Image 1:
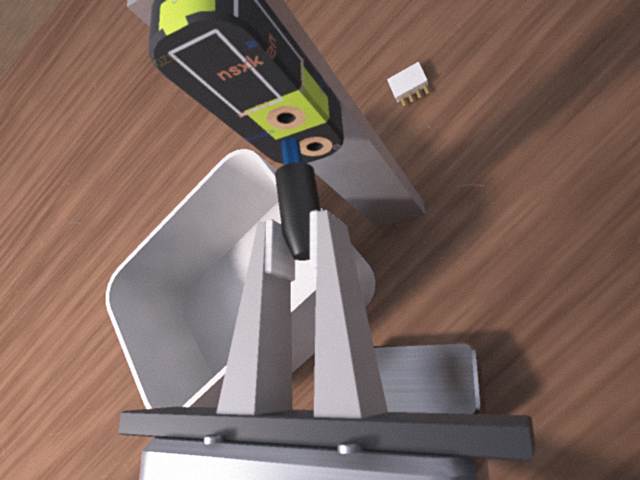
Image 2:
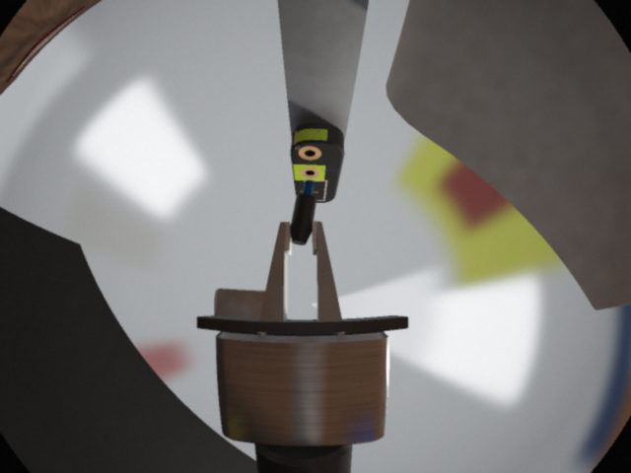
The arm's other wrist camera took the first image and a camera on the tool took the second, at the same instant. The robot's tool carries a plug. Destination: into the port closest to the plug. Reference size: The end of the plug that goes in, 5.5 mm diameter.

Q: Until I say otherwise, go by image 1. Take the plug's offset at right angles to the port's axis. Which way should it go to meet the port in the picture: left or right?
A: Left

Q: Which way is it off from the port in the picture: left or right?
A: Right

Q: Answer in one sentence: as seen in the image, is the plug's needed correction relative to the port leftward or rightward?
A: Its needed correction is leftward.

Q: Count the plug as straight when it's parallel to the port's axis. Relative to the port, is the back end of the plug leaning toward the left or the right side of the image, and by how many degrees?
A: Toward the right side, 5 degrees

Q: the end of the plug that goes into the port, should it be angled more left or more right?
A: right

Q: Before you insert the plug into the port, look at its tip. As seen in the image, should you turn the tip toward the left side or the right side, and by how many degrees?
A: The right side, 5 degrees

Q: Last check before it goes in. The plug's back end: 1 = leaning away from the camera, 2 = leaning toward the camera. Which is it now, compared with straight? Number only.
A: 2

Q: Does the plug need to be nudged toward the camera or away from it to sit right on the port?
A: Toward it

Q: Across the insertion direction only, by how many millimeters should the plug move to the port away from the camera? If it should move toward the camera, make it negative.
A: -1.6 mm

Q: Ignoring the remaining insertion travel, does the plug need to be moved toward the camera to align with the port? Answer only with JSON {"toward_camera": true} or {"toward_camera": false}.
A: {"toward_camera": true}
